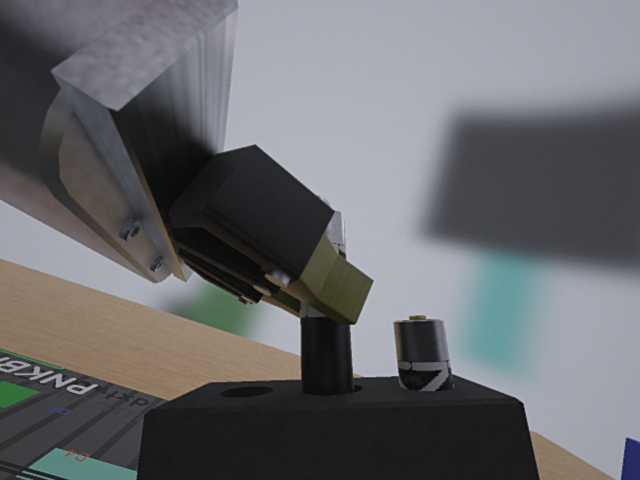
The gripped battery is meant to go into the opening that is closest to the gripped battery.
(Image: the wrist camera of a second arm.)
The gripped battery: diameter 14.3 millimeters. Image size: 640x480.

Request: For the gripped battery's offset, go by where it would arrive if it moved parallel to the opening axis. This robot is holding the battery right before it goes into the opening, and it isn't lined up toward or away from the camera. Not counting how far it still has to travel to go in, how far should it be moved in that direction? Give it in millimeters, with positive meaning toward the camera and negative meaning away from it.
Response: -3 mm
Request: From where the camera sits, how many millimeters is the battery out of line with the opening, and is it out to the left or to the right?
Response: 2 mm, to the left
